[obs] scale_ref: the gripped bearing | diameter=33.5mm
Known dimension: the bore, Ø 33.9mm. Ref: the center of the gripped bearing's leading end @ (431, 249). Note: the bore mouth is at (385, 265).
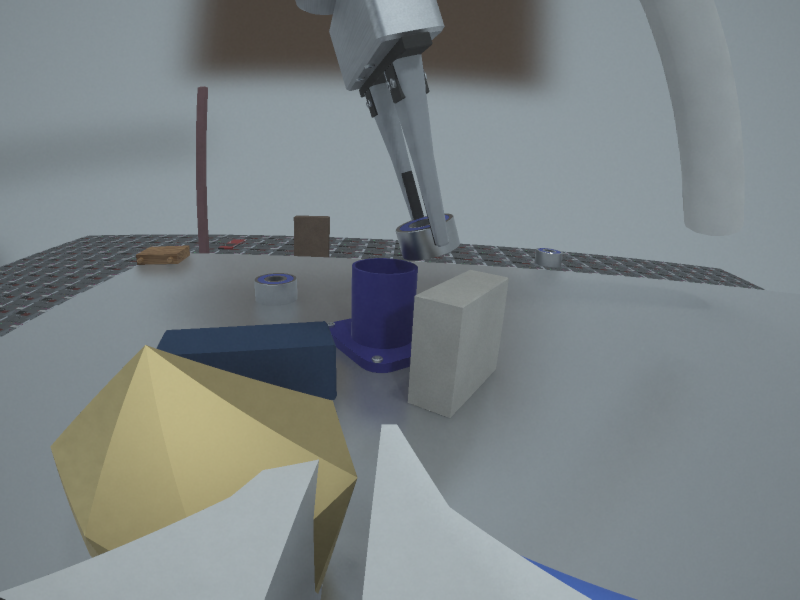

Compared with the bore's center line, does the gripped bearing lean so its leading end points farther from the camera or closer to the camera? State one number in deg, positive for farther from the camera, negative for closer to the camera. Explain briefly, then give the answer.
If it were straight, the gripped bearing would be seen about 78° from end-on
It's seen about 74° from end-on
Its tail end leans 78 - 74 = 4° closer to the camera, so its leading end points farther from the camera
Answer: +4
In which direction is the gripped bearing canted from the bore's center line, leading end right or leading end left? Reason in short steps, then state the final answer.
Leading end at (431, 249)
10 mm back along its center line: (426, 232)
If it were straight, that would be at (432, 231)
The difference has a component of 5.5 px left
At about 1.78 px/mm, that's 5.5 / 1.78 = 3.1 mm
Its tail end leans asin(3.1 / 10) = 18° that way, so its leading end points right
Answer: right
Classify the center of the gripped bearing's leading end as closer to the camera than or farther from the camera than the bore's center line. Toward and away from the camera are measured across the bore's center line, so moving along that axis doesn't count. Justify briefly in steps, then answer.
Leading end at (431, 249), bore at (385, 265)
Gap along the axis ≈ 9.7 mm
Pushed straight in, it lands at (430, 265)
Its miss has a component of 2.5 px farther from the camera
Scale that way ≈ 0.43 px/mm
Offset = 2.5 / 0.43 = 5.8 mm
Answer: farther
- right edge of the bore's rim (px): (415, 267)
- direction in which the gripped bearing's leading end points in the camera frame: [0.26, 0.89, 0.37]
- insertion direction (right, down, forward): [-0.05, 0.95, 0.32]
